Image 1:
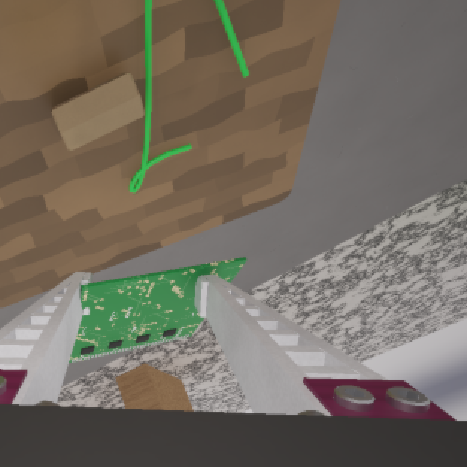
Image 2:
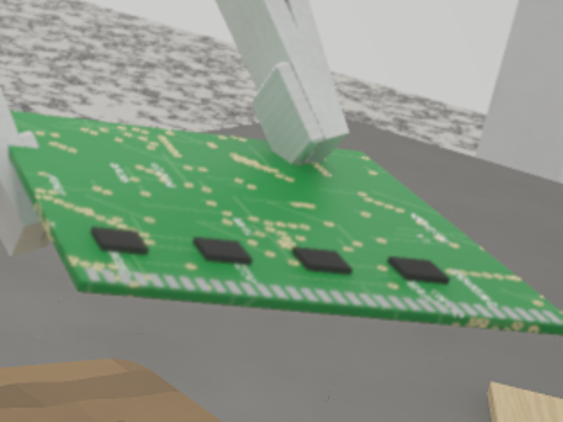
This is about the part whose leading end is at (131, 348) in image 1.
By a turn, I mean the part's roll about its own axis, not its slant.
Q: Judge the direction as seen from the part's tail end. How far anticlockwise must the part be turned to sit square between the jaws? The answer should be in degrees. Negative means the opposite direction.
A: -19
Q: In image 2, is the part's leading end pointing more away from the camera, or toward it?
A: Toward
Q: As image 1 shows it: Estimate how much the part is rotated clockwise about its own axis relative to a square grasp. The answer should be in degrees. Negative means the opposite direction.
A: -19
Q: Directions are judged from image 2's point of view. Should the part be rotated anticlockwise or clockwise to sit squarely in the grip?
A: Anticlockwise
